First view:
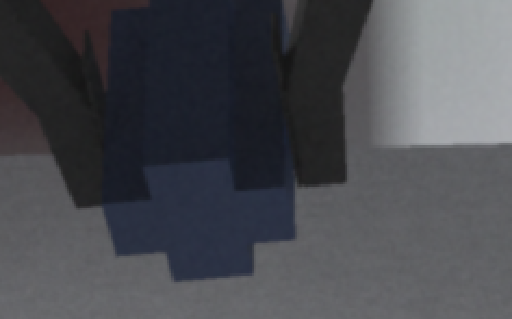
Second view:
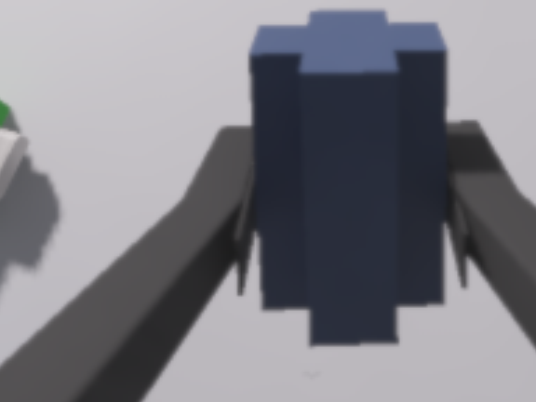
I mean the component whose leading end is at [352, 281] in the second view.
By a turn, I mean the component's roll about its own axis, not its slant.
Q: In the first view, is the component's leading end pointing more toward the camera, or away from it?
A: toward
